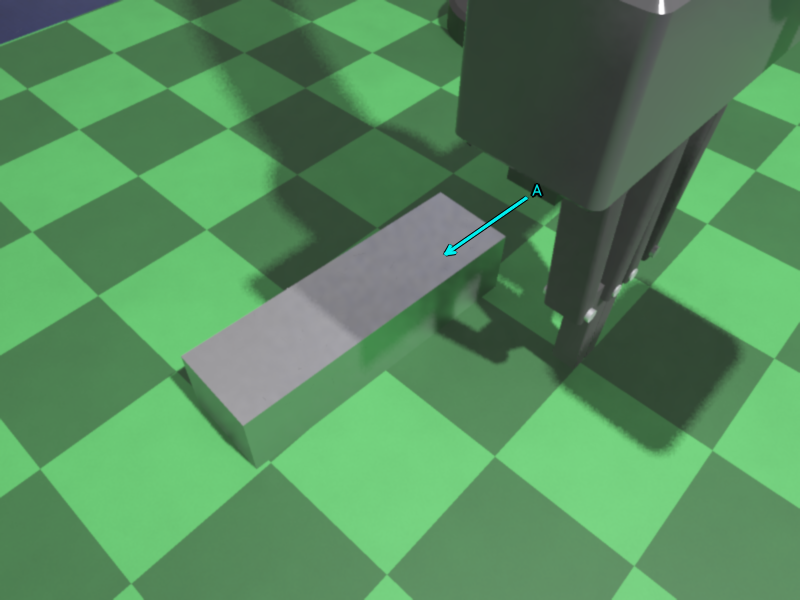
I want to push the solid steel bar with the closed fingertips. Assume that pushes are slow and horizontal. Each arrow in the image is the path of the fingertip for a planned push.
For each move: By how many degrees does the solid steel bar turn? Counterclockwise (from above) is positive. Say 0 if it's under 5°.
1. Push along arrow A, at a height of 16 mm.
0
